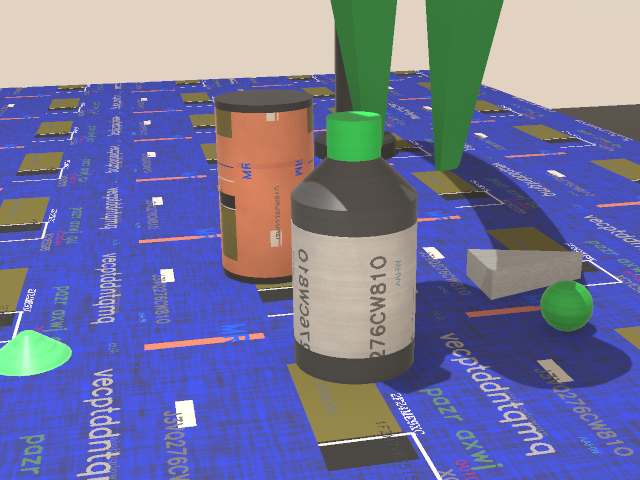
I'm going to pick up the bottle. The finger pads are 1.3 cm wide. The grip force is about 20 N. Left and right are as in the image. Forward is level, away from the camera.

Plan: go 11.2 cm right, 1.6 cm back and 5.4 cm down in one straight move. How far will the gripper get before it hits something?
All the way
